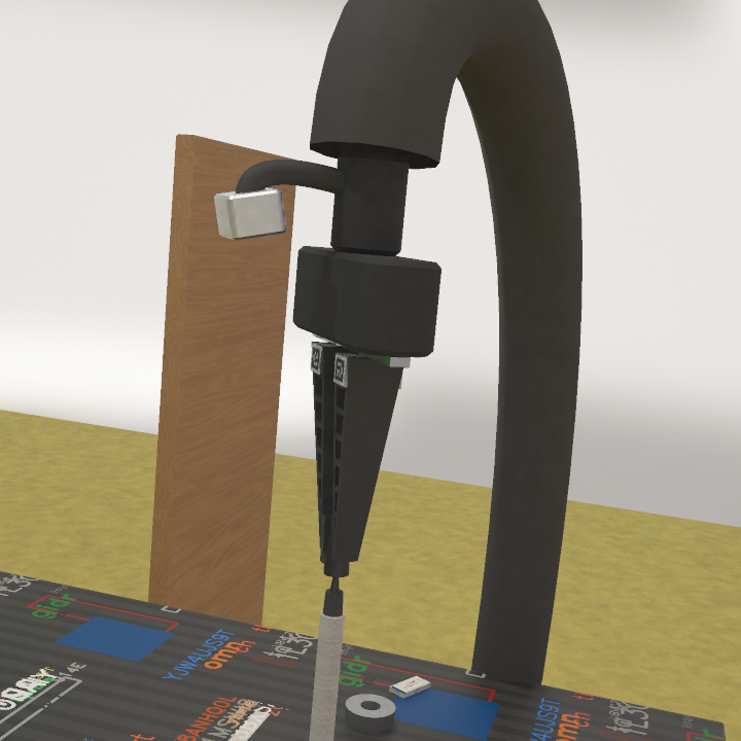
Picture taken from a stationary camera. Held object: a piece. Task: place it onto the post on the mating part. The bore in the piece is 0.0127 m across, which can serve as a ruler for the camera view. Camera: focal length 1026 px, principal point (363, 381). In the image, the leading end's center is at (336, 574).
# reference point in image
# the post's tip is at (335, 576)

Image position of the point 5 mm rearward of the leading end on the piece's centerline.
(336, 565)
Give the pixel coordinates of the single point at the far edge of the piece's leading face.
(336, 570)
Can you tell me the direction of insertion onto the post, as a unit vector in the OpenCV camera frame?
[-0.09, 0.98, 0.15]
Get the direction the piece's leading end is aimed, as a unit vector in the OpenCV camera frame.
[-0.06, 0.99, 0.09]
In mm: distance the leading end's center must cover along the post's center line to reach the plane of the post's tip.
1.8 mm
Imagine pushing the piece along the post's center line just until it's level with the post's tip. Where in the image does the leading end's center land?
(336, 577)
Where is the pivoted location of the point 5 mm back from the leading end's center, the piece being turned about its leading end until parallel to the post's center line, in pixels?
(336, 566)
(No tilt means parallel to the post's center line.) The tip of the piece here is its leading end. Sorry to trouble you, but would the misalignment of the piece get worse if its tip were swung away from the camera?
No
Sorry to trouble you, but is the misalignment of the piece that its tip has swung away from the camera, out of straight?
No
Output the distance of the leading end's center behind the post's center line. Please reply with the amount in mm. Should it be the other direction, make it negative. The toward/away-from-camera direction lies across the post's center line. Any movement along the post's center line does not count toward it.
-0.2
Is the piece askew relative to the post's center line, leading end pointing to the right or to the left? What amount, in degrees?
Right, 1.9°
